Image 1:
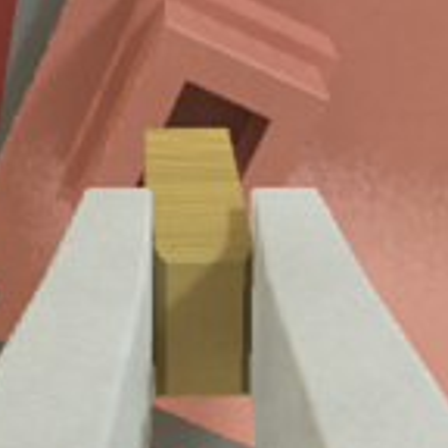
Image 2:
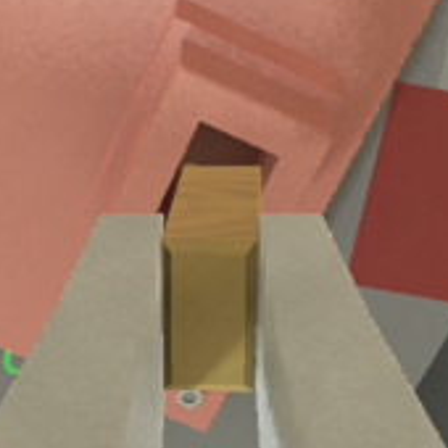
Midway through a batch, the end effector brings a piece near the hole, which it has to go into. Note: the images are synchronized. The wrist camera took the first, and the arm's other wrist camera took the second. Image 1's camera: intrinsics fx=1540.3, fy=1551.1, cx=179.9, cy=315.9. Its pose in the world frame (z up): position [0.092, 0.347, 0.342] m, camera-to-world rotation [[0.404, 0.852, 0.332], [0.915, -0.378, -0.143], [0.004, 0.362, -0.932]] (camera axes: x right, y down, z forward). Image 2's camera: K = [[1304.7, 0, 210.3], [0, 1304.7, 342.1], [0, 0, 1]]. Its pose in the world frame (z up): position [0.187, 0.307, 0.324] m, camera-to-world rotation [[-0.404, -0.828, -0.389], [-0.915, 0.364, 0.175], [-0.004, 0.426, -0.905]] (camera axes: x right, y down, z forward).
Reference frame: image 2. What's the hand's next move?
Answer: Tilt the piece's tail end 3 degrees right and 5 degrees farther from the camera, pivoting on its tip. Roll it 25 degrees clockwise, as seen from its tail end. Move the piece 1.4 mm left. Then guide it straight in.
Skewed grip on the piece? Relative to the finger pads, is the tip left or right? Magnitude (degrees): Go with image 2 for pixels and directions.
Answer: Right, 3 degrees
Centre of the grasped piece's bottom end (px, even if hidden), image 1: (185, 190)
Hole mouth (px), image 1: (197, 165)
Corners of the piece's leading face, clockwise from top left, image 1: (153, 134), (217, 133), (215, 244), (154, 246)
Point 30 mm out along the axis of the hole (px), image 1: (201, 248)
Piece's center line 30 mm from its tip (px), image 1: (201, 310)
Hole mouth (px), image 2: (210, 198)
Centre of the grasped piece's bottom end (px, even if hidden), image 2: (222, 226)
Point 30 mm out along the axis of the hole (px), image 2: (209, 291)
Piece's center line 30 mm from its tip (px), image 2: (210, 307)
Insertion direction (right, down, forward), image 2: [0.00, -0.43, 0.90]
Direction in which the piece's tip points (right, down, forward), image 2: [0.05, -0.35, 0.94]
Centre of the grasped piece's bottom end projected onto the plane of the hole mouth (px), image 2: (222, 198)
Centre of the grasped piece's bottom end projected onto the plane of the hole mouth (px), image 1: (184, 165)
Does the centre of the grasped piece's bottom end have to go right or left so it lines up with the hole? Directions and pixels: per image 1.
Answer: Right
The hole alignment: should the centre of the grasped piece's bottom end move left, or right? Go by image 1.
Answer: Right
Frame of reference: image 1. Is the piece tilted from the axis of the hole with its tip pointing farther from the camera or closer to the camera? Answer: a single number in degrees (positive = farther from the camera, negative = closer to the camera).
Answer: -5
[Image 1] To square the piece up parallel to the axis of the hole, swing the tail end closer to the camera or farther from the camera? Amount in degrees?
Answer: Closer, 5 degrees
